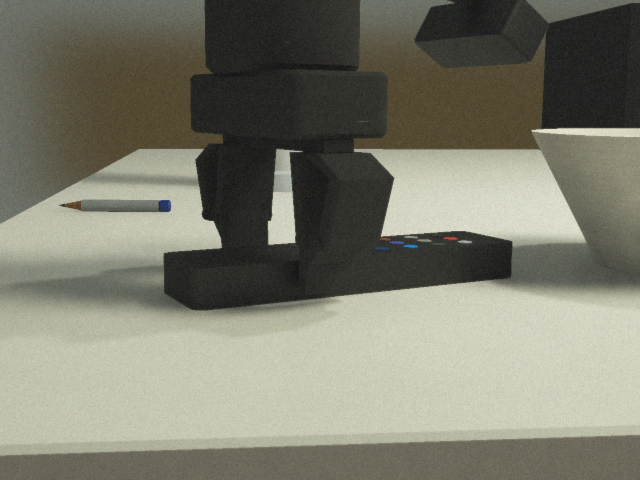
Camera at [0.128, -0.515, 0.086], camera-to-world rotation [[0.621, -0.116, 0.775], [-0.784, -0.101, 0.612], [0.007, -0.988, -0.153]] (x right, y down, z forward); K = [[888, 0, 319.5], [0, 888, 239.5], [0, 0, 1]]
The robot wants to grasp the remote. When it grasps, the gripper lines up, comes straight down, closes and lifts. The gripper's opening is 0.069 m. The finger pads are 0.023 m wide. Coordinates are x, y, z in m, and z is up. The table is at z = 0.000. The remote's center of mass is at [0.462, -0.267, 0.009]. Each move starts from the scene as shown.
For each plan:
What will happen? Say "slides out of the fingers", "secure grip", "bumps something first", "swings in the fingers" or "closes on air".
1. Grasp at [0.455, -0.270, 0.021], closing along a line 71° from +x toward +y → closes on air
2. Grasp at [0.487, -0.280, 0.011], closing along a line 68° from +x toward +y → secure grip
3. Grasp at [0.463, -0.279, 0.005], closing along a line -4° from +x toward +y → bumps something first
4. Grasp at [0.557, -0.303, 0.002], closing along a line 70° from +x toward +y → bumps something first
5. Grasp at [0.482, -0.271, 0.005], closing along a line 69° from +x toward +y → secure grip
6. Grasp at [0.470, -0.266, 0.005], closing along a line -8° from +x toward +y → bumps something first
